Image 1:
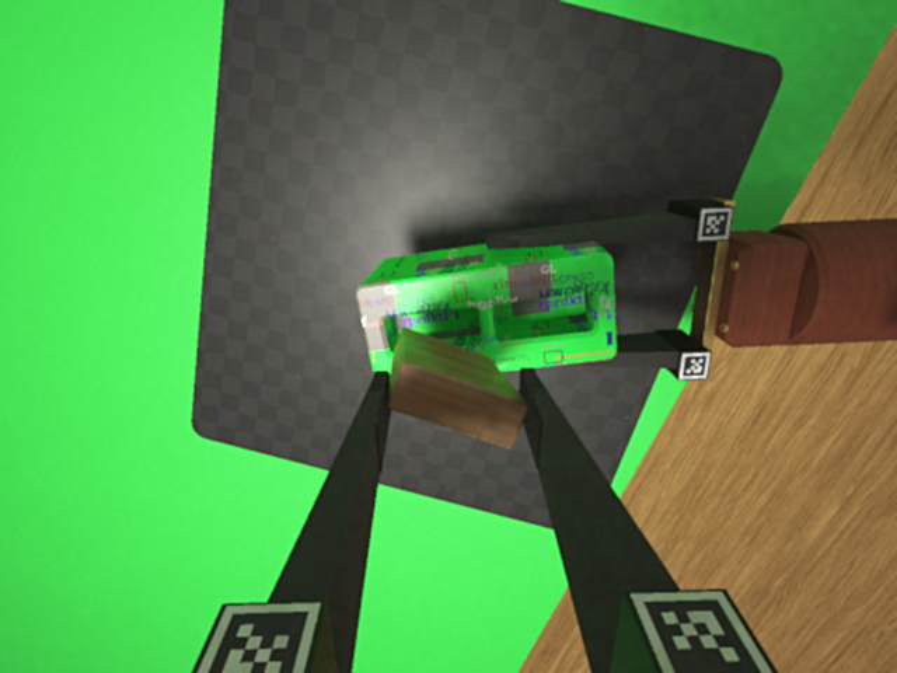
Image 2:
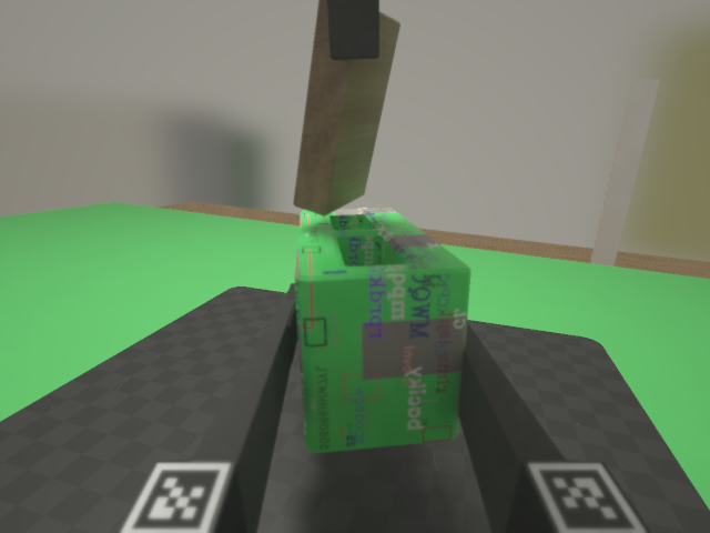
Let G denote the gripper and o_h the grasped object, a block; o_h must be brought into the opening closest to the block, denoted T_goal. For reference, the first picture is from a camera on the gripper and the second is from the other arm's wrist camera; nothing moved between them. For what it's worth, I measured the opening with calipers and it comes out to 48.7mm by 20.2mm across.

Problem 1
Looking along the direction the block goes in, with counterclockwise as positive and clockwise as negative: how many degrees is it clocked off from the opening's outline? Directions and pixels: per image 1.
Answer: -30°

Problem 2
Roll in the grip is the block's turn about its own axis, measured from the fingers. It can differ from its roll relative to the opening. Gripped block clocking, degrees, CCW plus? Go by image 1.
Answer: -22°

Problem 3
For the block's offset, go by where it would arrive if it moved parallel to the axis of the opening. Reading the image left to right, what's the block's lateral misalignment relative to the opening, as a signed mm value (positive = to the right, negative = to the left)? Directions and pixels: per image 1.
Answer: +7.5 mm

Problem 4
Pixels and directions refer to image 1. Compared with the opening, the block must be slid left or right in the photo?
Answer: Left

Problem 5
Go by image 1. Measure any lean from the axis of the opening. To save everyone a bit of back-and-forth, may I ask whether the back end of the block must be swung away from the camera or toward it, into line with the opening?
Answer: Away

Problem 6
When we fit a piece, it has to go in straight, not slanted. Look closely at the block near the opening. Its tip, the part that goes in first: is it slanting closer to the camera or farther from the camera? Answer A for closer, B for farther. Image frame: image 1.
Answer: B

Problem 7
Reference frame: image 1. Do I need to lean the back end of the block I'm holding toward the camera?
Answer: No.

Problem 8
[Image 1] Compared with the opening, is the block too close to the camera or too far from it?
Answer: Too far

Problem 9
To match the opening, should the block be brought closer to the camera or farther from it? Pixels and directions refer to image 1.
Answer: Closer

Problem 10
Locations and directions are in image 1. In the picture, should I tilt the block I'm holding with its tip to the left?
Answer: No

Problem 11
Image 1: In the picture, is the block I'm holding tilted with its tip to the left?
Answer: Yes
